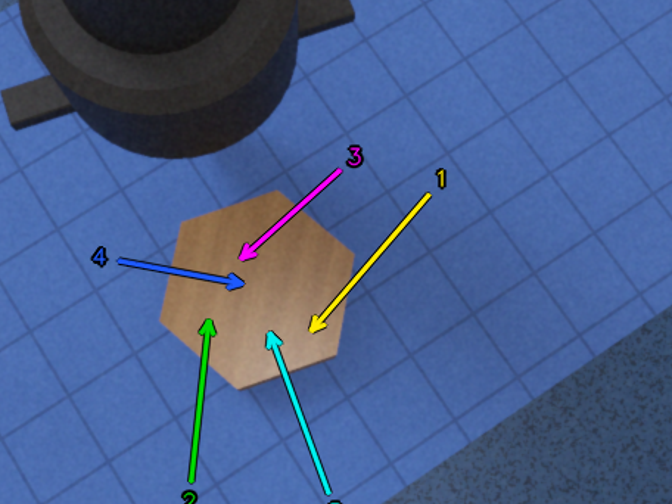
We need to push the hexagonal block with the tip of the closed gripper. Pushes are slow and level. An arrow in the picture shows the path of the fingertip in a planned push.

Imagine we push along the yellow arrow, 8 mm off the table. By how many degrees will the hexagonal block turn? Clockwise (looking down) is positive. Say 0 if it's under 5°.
30
